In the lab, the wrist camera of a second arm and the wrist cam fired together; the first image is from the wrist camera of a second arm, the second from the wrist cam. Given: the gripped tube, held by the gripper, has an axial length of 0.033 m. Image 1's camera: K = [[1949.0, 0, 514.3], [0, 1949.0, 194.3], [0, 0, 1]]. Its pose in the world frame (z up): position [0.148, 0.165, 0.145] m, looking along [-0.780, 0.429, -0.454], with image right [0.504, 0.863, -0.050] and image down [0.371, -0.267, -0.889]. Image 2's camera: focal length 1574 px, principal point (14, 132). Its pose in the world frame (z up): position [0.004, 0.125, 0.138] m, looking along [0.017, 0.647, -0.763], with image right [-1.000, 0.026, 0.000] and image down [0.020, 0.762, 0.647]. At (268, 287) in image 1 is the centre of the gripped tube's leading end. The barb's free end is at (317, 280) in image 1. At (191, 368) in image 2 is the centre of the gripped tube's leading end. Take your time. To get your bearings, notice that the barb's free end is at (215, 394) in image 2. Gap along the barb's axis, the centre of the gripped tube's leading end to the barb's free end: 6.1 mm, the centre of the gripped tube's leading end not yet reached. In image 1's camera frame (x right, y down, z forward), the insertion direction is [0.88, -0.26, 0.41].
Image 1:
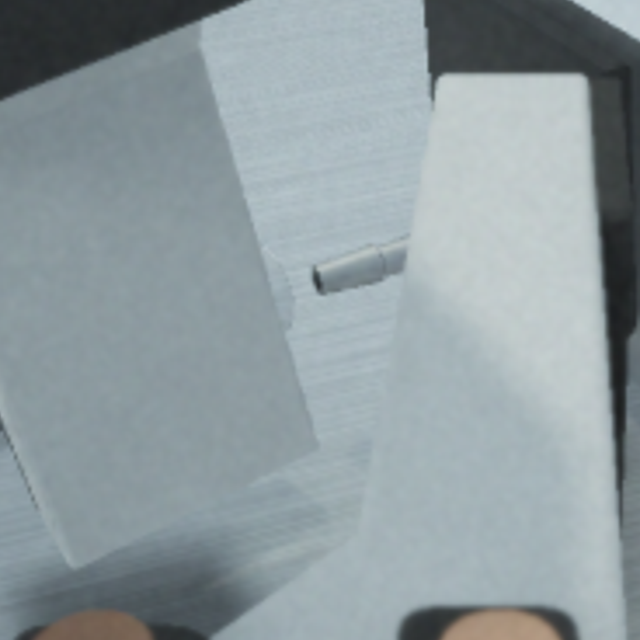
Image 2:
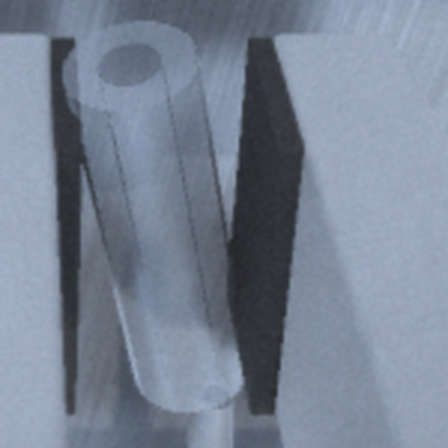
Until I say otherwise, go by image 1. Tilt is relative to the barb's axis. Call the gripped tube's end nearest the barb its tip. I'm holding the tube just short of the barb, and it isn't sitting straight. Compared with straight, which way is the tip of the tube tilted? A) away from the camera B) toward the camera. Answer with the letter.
A
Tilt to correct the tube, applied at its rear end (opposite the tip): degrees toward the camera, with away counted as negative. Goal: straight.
-10.9°
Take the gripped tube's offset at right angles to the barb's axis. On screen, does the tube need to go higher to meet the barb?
No
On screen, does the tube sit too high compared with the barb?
Yes
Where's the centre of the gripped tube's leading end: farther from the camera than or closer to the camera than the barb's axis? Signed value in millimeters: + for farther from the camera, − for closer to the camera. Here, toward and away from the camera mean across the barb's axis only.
-3.6
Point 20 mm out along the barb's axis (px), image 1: (125, 338)
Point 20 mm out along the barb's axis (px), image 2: (237, 225)
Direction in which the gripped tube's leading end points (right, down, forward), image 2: [0.20, 0.73, 0.65]
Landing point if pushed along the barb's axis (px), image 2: (186, 416)
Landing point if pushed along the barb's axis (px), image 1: (325, 270)
